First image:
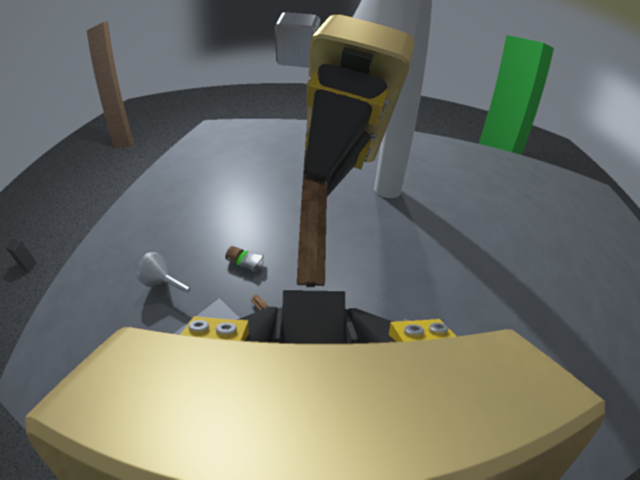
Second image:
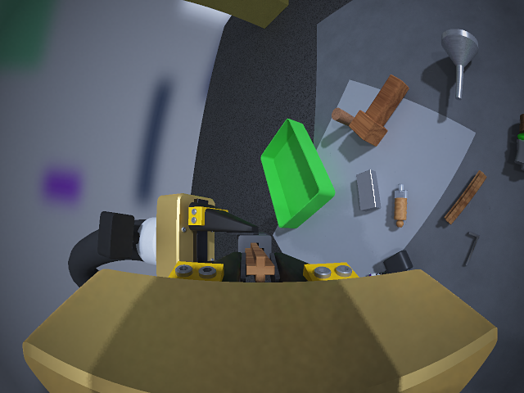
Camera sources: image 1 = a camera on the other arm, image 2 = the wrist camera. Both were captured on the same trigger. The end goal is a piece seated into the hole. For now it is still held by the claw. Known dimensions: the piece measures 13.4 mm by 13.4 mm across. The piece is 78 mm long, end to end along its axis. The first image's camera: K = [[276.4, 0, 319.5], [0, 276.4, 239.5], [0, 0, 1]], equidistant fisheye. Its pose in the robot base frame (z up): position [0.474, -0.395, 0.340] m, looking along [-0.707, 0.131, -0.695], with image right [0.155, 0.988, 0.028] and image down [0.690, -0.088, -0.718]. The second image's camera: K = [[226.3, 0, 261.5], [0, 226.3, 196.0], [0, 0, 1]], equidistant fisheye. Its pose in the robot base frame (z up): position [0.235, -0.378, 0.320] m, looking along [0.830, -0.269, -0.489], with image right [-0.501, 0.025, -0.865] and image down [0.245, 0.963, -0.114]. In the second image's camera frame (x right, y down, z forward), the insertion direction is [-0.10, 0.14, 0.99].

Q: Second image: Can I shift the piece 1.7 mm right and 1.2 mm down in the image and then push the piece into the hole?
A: Yes. It's already straight, so go ahead.
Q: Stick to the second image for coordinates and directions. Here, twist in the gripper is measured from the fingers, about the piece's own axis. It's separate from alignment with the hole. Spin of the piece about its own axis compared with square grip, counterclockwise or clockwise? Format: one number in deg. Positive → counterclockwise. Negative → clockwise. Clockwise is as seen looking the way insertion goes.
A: 0
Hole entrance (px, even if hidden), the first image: (312,295)
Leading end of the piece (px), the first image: (310,285)
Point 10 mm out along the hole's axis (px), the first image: (313,275)
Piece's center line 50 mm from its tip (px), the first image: (314,192)
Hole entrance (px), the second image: (254,251)
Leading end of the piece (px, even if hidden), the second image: (253,250)
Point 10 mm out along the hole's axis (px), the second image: (255,253)
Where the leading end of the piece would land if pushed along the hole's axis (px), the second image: (252,250)
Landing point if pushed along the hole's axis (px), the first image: (310,295)
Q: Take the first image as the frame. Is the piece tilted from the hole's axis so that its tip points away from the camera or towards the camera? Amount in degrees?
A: Away, 1 degree
